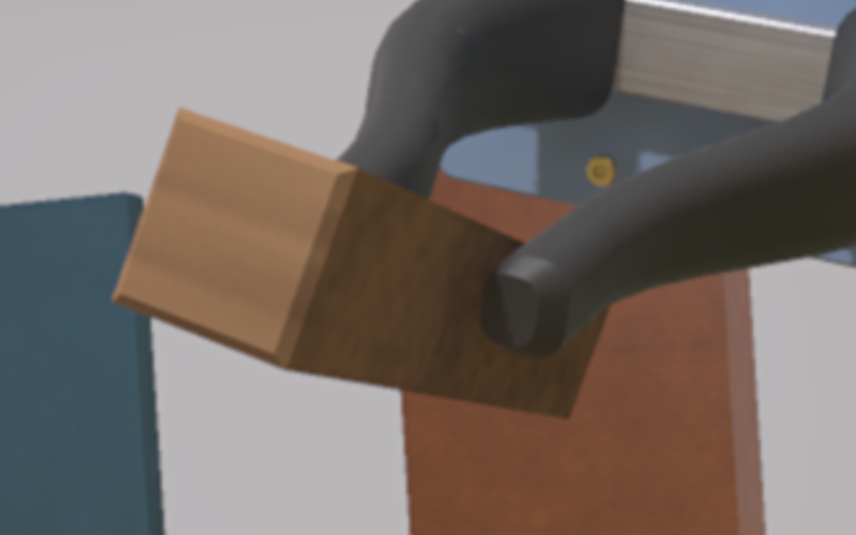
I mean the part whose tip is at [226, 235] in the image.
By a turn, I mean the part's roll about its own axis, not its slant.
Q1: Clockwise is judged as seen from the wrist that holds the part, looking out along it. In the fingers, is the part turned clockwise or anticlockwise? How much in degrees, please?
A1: anticlockwise, 6 degrees
